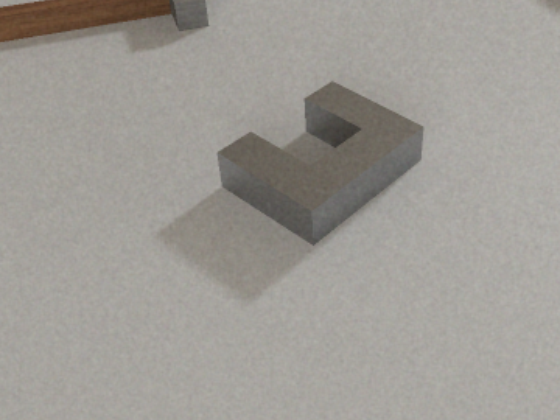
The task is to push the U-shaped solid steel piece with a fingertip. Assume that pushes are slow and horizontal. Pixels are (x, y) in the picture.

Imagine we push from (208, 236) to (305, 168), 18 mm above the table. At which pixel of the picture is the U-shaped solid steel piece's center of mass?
(330, 160)

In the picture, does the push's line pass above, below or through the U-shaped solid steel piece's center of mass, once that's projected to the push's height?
Through it

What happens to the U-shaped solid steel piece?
It slides along with almost no turn.
